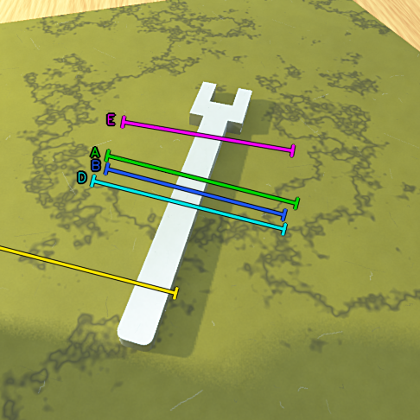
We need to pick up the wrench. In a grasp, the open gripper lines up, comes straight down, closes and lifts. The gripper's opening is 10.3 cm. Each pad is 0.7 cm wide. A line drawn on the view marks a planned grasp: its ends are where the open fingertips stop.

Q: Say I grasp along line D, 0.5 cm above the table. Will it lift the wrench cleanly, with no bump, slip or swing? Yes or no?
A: Yes
